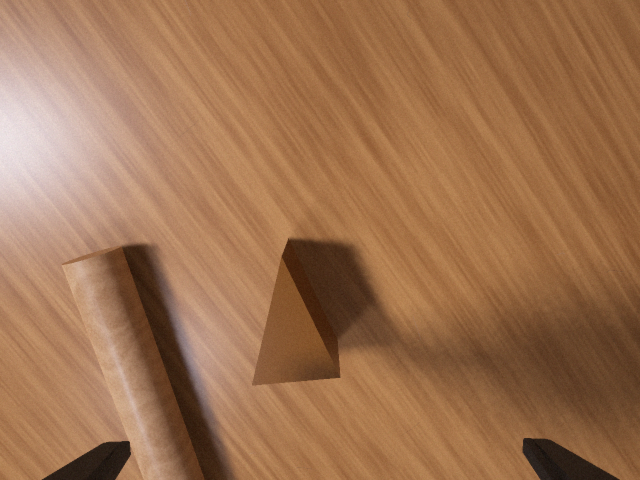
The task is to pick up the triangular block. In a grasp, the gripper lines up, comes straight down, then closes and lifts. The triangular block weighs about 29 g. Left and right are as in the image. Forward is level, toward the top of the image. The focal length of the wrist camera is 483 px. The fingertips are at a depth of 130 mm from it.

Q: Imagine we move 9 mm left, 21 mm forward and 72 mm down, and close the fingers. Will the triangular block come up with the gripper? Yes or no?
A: Yes

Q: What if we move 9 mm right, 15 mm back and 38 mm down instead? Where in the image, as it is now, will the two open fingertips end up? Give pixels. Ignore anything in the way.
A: [202, 420] and [501, 418]
